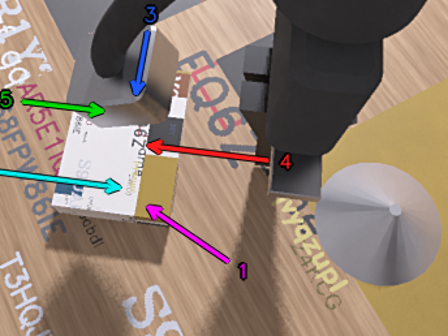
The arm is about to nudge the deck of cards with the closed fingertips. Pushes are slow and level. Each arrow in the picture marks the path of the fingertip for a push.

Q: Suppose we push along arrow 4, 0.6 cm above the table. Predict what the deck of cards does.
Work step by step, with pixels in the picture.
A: The push goes from (267, 160) to (149, 145).
In the picture, it goes mostly left.
The center of mass is at (126, 141).
The push's line passes through the center of mass.
Pushing left, through the center of mass, slides it with almost no turn.
Answer: It slides along with almost no turn.
